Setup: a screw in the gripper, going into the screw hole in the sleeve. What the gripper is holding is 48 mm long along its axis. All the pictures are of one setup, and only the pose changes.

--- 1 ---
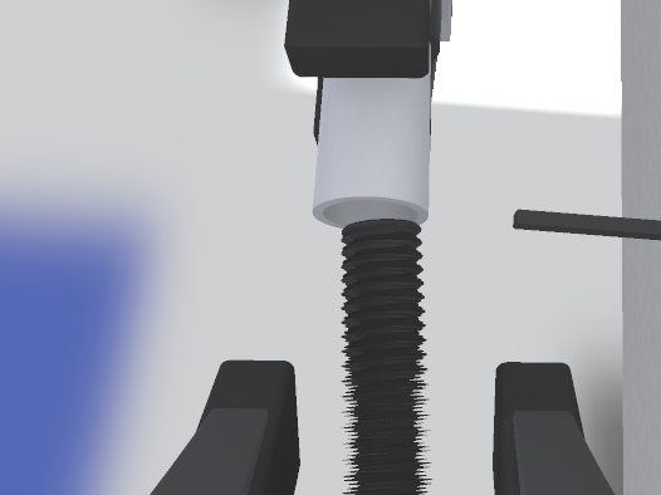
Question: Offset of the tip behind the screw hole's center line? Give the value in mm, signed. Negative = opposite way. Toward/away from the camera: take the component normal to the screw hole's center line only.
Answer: 4.0

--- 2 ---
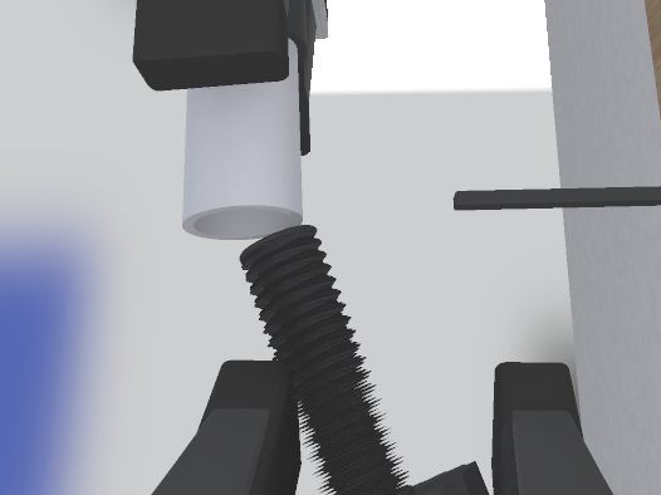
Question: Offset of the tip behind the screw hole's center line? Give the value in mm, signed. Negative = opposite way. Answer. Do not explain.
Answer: 3.6

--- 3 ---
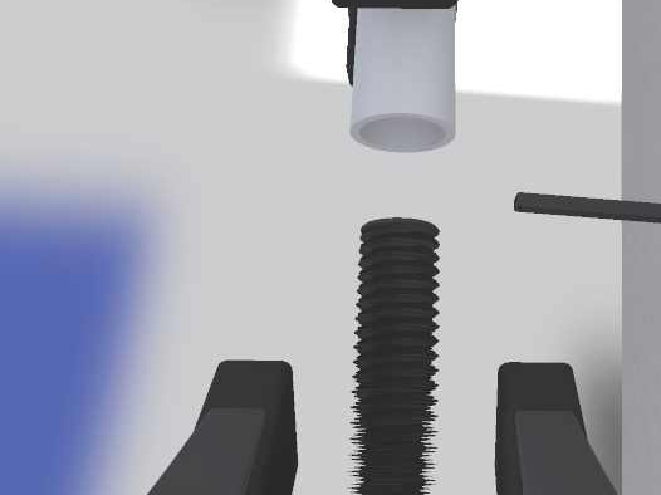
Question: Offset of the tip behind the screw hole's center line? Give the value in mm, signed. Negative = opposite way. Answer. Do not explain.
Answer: 0.0

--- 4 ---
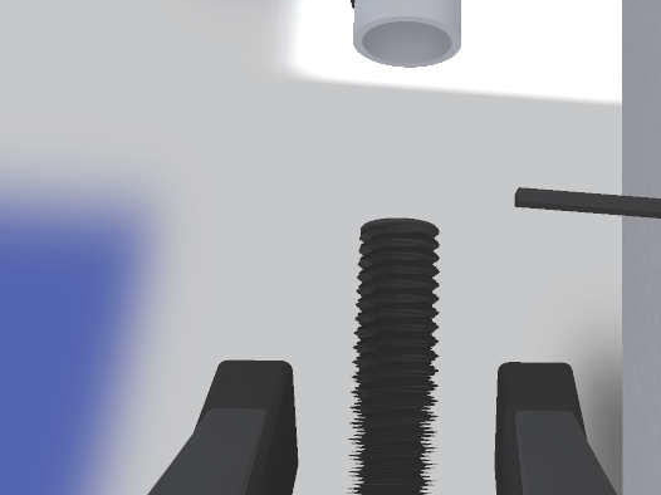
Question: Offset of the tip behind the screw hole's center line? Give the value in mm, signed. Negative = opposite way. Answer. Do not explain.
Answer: 10.5
